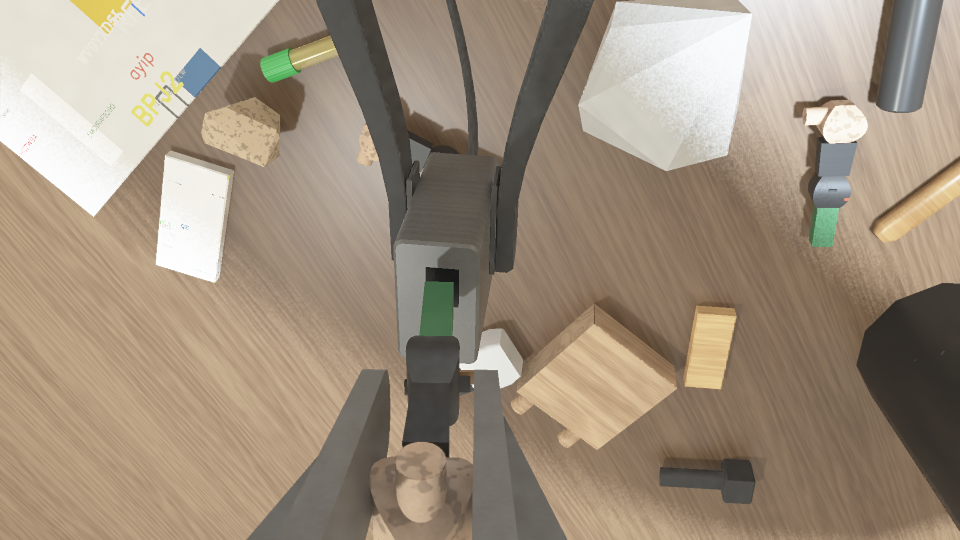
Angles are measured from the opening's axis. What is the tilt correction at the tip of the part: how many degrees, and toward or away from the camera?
2° toward the camera

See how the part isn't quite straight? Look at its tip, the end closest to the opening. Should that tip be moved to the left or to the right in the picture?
Right

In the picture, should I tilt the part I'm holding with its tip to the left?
No

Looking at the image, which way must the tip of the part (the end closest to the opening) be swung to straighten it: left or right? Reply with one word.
right
